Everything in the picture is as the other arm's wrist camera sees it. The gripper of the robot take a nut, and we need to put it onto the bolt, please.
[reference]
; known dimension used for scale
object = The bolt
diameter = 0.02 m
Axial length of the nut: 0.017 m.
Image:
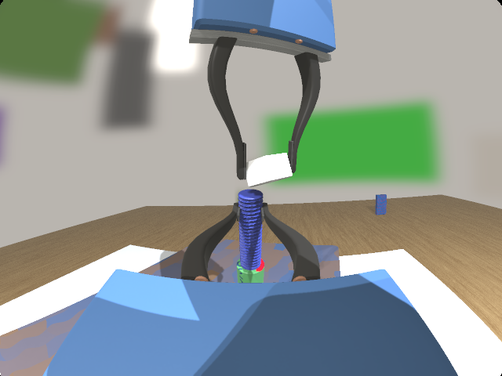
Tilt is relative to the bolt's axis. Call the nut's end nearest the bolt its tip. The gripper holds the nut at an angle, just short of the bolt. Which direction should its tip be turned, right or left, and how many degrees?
Left, 15 degrees
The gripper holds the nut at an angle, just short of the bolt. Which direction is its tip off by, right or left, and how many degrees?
Right, 15 degrees
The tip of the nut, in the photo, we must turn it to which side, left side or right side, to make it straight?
left
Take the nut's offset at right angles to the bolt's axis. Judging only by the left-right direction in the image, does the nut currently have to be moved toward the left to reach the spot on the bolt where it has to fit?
Yes
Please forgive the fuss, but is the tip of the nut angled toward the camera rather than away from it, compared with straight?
Yes
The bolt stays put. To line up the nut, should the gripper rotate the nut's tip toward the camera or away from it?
Rotate the tip 22° away from the camera.
